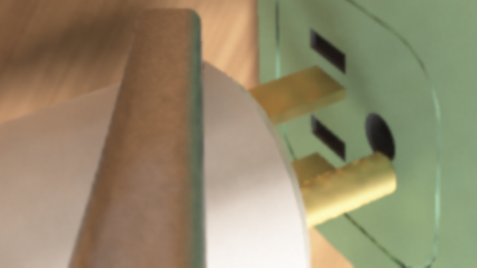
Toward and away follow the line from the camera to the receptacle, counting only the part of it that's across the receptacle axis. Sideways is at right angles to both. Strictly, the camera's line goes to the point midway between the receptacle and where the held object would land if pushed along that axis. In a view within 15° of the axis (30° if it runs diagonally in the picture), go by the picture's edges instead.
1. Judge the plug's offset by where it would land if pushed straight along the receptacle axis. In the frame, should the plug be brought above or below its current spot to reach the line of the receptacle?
Above
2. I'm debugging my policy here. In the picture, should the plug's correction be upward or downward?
Upward
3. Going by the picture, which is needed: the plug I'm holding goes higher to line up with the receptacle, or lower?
higher
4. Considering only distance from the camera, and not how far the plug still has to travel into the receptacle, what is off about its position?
It is too close to the camera
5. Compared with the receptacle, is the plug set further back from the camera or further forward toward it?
Further forward
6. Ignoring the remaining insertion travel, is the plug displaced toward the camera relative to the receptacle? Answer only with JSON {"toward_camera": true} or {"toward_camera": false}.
{"toward_camera": true}
